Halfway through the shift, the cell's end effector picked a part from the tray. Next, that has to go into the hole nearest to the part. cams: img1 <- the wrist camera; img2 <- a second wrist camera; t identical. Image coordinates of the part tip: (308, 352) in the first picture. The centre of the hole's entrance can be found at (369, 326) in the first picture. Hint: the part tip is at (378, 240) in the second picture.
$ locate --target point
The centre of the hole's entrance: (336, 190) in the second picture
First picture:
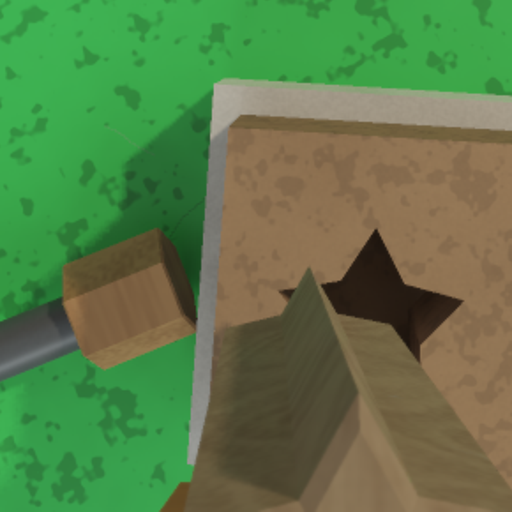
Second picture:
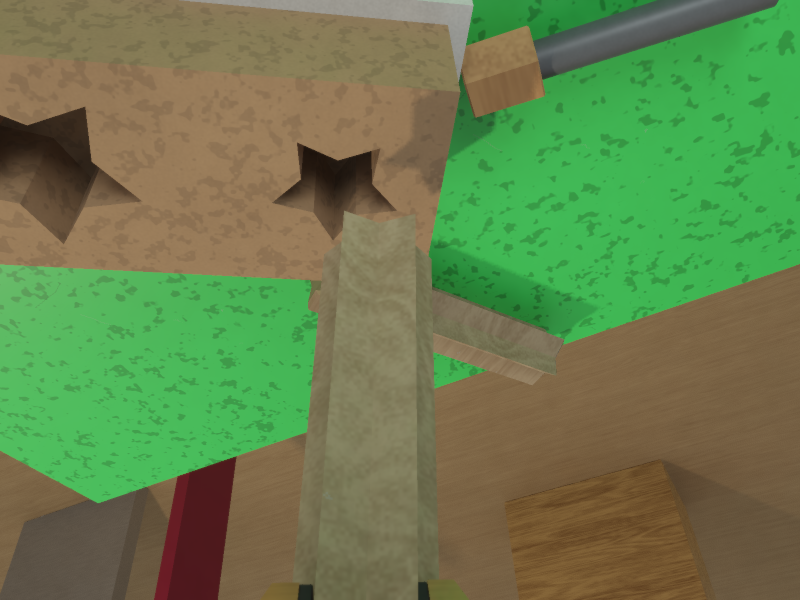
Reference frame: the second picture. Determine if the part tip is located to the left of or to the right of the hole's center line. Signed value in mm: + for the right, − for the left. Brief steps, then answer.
Leading end at (378, 240), hole at (336, 190)
Gap along the axis ≈ 17.6 mm
Pushed straight in, it lands at (376, 192)
Its miss has a component of 40.9 px to the right
Scale that way ≈ 4.11 px/mm
Offset = 40.9 / 4.11 = 10.0 mm
So: 10.0

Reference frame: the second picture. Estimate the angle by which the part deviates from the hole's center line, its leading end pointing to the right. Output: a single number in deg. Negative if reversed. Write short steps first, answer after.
Leading end at (378, 240)
50 mm back along its center line: (371, 441)
If it were straight, that would be at (384, 428)
The difference has a component of 12.2 px to the left
At about 5.48 px/mm, that's 12.2 / 5.48 = 2.2 mm
Its back end leans asin(2.2 / 50) = 3° that way, so its leading end points to the right
So: 3

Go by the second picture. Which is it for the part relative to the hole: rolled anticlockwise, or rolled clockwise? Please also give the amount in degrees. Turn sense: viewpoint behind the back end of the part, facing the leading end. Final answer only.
4° anticlockwise

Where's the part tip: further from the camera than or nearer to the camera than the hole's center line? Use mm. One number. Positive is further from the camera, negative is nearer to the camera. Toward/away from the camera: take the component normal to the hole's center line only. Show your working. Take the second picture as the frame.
The second picture: leading end at (378, 240), hole at (336, 190)
The first picture: leading end at (308, 352), hole at (369, 326)
Let g be the gap along the axis, d the offset away from the second picture's camera, and s the offset to the right in the second picture
s ≈ 10.0 mm
In the second picture it looks 10.8 mm out along the axis: 0.62 g + 0.78 d - 0.04 s = 10.8
In the first picture it looks 2.2 mm out along the axis: 0.23 g - 0.96 d - 0.15 s = 2.2
Solving: g = 17.6 mm, d = 0.4 mm
So: 0.4

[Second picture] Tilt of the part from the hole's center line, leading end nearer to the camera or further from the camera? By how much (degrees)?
6° nearer

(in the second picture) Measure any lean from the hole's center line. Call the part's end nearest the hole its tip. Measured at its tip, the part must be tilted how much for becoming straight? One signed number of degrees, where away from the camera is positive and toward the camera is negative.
+6°
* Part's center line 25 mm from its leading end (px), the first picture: (314, 382)
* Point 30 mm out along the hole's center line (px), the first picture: (377, 376)
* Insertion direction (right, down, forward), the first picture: [-0.07, 0.03, 1.00]
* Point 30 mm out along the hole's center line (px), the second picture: (333, 278)
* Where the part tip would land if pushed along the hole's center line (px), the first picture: (309, 325)
